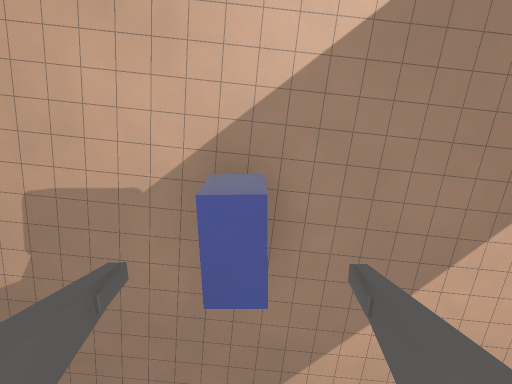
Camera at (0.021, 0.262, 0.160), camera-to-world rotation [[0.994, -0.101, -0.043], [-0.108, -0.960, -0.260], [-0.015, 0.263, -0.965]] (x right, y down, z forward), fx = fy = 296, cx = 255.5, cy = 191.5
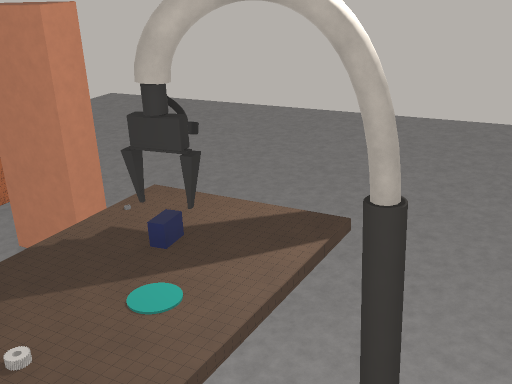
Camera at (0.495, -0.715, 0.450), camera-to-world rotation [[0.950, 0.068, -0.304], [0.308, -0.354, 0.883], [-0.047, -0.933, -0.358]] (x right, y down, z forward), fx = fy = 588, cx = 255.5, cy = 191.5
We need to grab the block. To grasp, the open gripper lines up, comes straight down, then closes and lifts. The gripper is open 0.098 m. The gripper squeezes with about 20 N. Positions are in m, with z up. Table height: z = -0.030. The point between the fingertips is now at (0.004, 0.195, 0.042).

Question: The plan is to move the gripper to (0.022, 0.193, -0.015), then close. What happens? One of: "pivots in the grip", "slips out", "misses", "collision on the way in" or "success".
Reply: success
